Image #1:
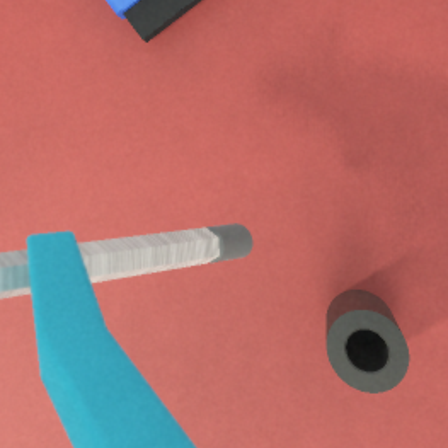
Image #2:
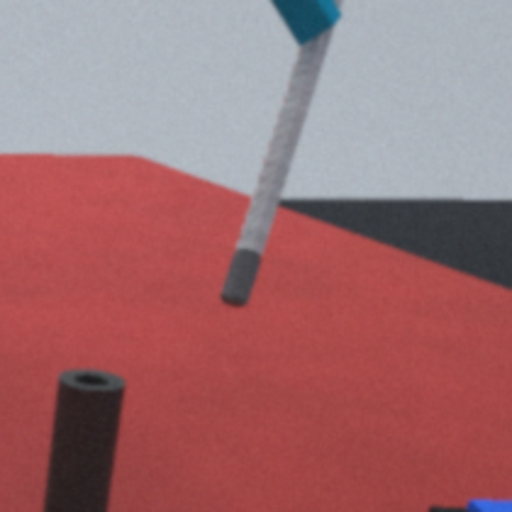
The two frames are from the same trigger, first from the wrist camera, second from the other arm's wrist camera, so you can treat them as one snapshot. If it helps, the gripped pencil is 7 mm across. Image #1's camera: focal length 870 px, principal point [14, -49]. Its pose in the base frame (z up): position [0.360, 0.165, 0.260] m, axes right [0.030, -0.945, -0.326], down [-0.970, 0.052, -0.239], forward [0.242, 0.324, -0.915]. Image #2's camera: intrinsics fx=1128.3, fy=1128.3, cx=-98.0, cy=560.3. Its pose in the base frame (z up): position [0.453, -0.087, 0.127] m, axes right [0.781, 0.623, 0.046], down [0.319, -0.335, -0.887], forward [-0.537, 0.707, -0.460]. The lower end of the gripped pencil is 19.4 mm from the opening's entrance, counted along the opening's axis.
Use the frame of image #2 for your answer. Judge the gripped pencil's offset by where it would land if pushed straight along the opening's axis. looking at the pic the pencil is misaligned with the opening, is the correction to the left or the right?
to the left
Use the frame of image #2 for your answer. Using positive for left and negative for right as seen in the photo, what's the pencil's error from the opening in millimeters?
-31.2 mm
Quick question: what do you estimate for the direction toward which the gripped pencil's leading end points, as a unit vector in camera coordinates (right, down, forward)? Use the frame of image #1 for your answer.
[0.72, 0.15, 0.68]
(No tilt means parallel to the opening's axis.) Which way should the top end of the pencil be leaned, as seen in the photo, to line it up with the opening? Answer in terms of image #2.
Left
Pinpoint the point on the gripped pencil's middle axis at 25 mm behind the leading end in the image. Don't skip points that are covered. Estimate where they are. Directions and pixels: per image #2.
[263, 205]
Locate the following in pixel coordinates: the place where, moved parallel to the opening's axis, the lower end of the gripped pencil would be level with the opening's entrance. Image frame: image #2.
[218, 379]
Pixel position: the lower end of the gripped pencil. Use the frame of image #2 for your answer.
[232, 304]
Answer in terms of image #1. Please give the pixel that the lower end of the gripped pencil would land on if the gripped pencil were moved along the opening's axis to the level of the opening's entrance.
[248, 234]
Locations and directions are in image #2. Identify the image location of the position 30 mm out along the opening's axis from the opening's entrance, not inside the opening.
[107, 259]
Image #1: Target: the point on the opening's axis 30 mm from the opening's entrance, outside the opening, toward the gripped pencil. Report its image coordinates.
[374, 379]
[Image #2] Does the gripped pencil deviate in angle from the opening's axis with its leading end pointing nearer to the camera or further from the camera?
Nearer
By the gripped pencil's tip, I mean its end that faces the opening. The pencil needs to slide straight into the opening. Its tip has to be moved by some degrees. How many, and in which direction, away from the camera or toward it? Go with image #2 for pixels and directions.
26 degrees, away from the camera.
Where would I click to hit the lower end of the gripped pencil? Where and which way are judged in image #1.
[240, 240]
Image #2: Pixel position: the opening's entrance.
[92, 379]
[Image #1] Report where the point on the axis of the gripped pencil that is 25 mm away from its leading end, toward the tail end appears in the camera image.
[171, 250]
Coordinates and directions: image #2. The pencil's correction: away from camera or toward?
Toward the camera.
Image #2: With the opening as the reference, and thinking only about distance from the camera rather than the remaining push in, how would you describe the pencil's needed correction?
Closer to the camera
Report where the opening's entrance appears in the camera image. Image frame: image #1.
[367, 350]
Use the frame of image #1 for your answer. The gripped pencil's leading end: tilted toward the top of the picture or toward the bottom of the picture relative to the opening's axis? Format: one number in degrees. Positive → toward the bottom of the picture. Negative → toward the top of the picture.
-2
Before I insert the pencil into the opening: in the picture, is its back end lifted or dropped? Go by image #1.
Dropped
